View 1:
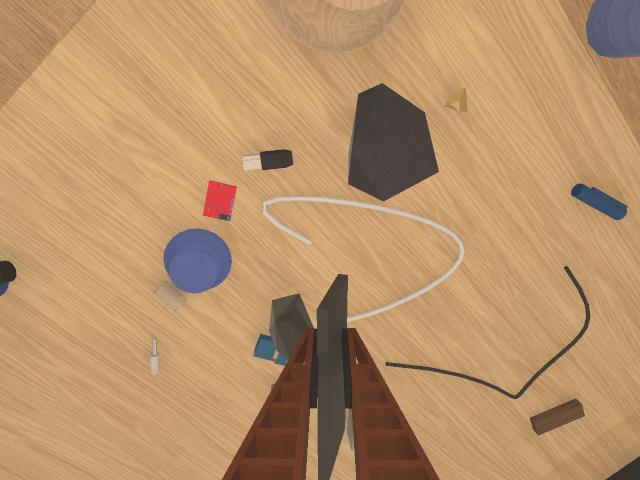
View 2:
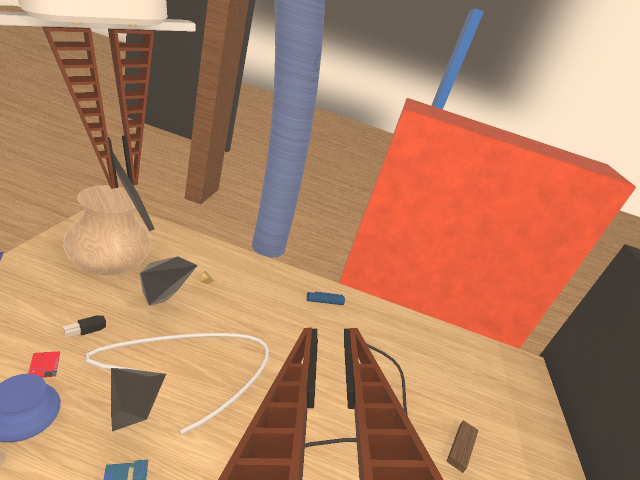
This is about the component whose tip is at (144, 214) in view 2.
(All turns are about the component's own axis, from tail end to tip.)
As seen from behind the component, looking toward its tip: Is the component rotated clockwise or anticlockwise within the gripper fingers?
Clockwise
